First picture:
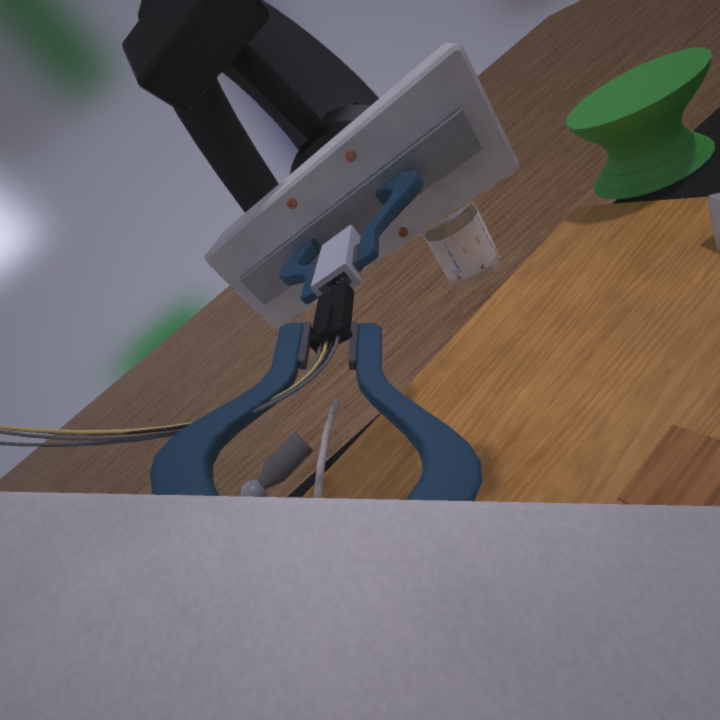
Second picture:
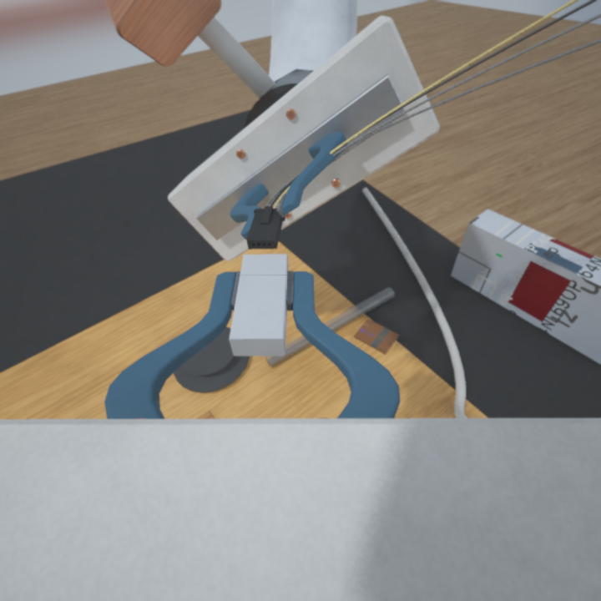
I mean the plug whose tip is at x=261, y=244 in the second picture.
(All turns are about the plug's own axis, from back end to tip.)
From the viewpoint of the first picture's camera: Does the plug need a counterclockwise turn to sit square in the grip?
no
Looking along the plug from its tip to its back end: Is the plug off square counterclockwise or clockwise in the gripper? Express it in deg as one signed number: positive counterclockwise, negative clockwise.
-31.8
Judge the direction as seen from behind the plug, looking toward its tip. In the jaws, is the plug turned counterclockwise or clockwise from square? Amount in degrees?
counterclockwise, 31.8 deg
